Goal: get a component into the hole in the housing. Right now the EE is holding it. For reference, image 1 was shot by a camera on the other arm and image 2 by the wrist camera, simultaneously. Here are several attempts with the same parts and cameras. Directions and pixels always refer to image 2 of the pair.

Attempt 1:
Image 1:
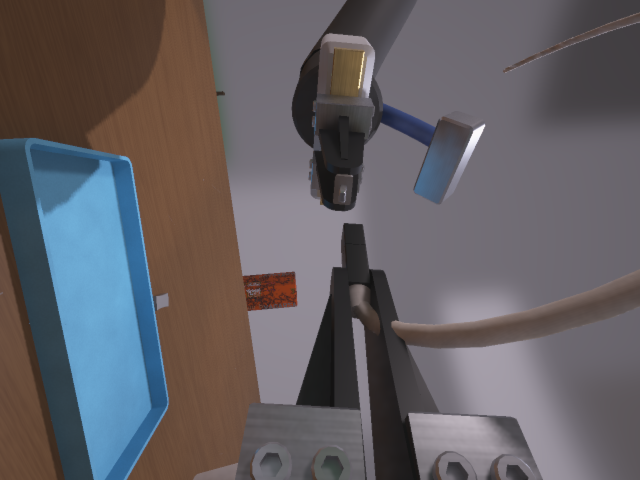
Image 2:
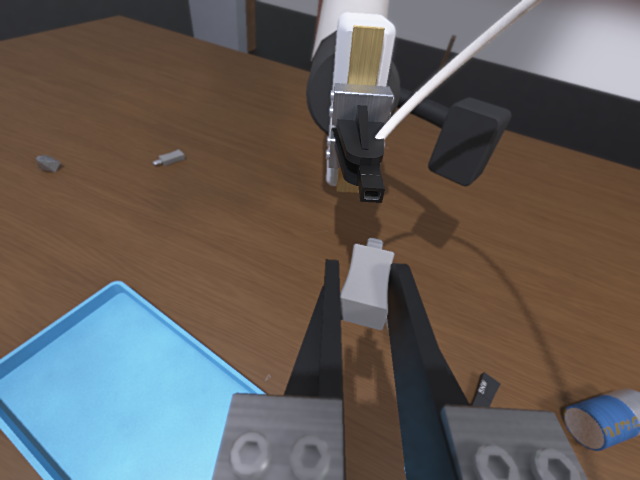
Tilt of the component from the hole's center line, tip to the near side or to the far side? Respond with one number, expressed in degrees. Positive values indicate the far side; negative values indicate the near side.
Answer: 9
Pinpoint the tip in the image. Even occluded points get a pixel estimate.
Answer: (375, 241)
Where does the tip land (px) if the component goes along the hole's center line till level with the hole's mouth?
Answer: (369, 200)

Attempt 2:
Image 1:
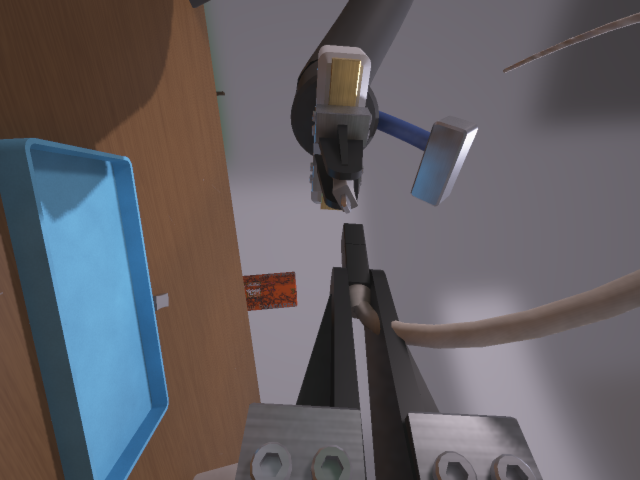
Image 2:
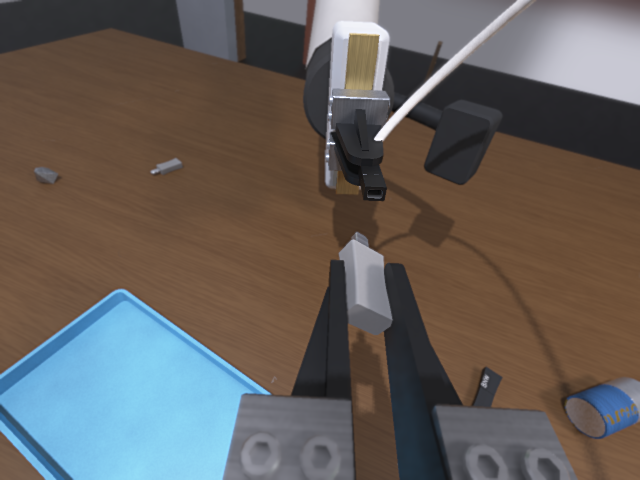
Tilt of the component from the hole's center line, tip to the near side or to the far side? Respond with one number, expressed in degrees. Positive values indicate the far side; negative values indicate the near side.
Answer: -1
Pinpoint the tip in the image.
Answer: (359, 235)
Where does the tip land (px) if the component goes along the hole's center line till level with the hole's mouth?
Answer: (352, 191)

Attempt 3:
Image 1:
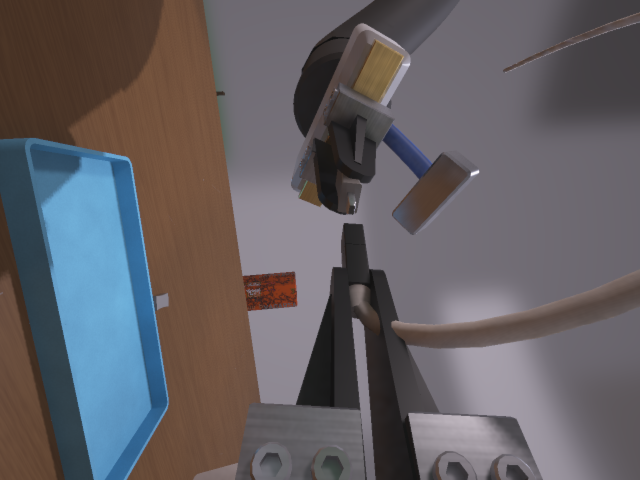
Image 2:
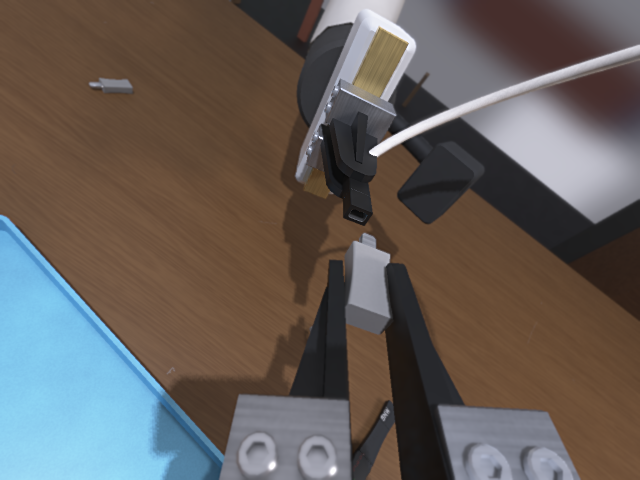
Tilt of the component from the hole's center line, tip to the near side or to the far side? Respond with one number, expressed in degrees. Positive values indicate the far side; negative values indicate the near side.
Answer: 2
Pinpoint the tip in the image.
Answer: (367, 236)
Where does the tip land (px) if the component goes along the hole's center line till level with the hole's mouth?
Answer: (365, 218)

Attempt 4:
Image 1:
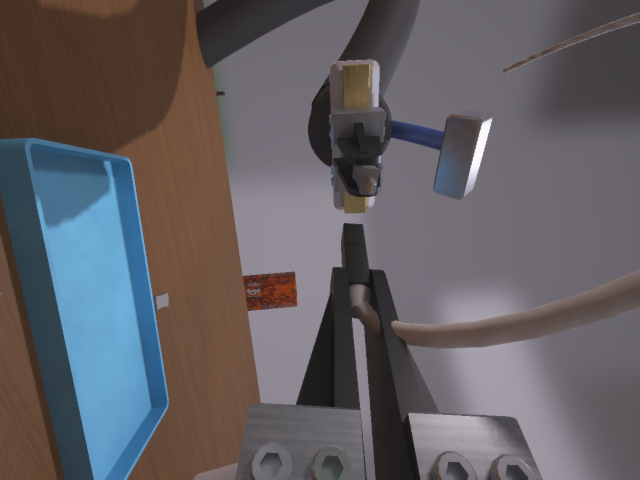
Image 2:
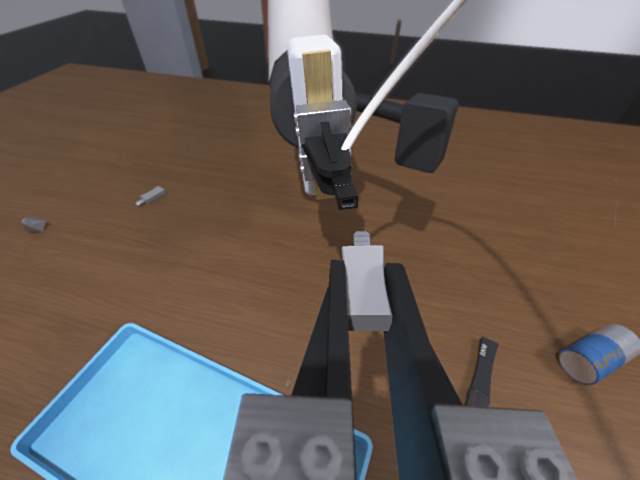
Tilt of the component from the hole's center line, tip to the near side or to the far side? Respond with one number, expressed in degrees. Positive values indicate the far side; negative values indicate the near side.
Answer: -1
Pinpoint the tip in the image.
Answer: (361, 233)
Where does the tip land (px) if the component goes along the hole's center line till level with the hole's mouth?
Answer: (342, 180)

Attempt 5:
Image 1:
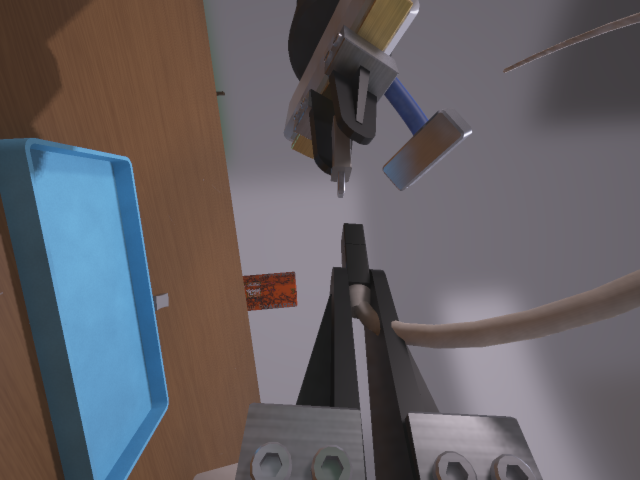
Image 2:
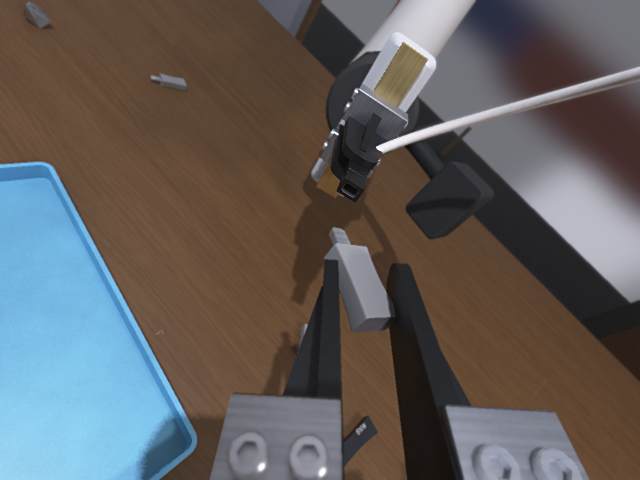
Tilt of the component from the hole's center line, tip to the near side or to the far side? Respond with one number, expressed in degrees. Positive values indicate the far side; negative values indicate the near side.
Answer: -13
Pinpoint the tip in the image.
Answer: (335, 230)
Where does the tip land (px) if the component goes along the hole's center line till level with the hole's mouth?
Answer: (346, 196)

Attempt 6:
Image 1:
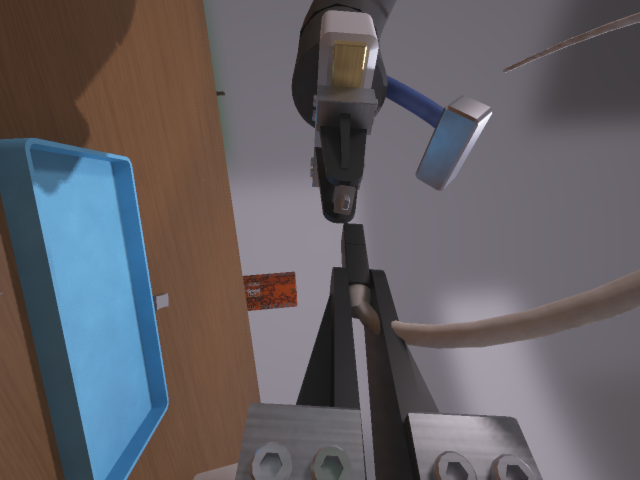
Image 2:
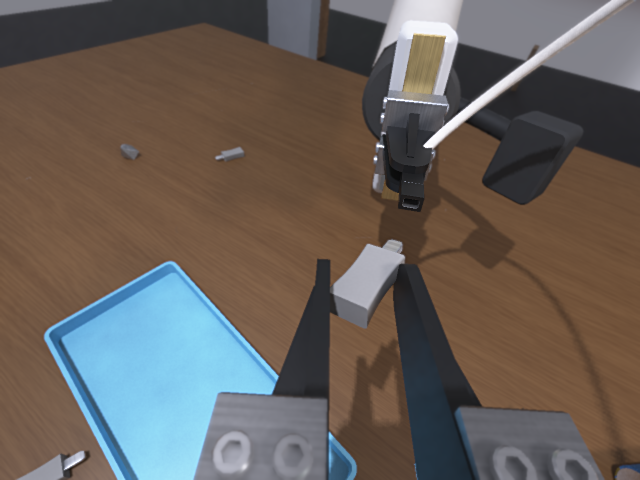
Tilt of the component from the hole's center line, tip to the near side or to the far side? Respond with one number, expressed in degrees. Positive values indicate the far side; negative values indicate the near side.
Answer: 5
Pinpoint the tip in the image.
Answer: (396, 243)
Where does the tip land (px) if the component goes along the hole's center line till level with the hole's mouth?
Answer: (399, 202)
